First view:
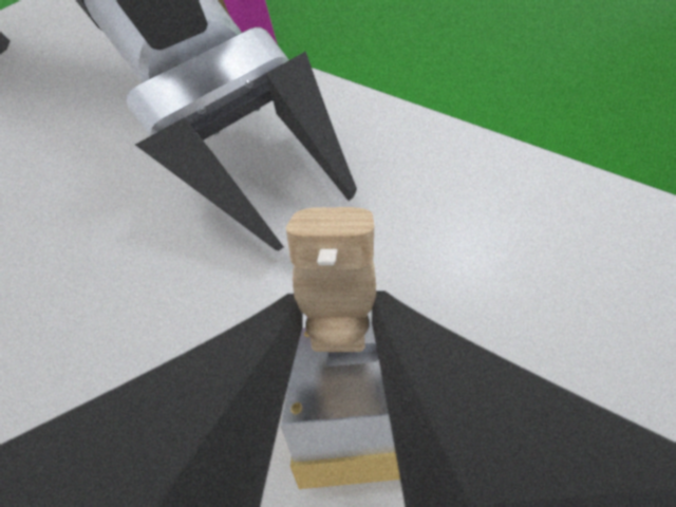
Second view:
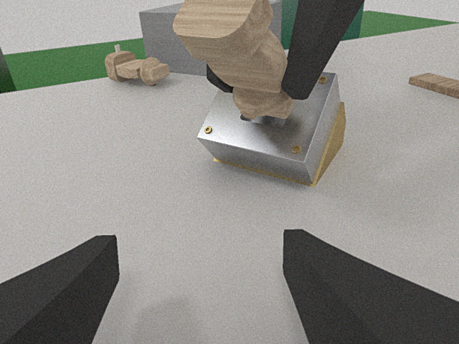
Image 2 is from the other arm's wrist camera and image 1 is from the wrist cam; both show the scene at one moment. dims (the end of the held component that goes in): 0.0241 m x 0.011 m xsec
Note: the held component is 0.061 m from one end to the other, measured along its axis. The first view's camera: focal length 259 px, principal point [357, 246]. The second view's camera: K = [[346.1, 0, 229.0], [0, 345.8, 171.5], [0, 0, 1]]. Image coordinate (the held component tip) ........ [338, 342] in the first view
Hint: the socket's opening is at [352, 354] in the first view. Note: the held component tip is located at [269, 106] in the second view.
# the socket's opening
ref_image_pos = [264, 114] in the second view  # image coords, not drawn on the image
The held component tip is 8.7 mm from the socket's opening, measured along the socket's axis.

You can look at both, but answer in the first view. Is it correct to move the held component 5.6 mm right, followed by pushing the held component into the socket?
No. Tilt the held component's tail end 4° left, pivoting on its tip. Turn it 3° counterclockwise, as seen from its tail end. Then make that move, and push it straight in.

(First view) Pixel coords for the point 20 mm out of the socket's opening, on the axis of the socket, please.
[348, 323]

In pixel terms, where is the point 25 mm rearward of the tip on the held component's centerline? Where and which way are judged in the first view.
[336, 300]

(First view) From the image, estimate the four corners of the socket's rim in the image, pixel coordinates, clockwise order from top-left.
[327, 346], [376, 342], [379, 361], [326, 366]

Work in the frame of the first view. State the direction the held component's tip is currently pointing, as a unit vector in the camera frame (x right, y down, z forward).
[0.01, 0.89, 0.46]

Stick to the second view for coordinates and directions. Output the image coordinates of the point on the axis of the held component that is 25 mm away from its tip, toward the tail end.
[252, 73]

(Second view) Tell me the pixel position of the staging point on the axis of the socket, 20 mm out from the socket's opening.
[252, 91]

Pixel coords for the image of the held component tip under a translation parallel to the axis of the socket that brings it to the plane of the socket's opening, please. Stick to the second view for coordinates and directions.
[274, 115]

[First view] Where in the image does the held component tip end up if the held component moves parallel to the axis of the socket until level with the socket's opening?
[340, 355]

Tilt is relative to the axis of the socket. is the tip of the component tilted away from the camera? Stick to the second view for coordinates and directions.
no
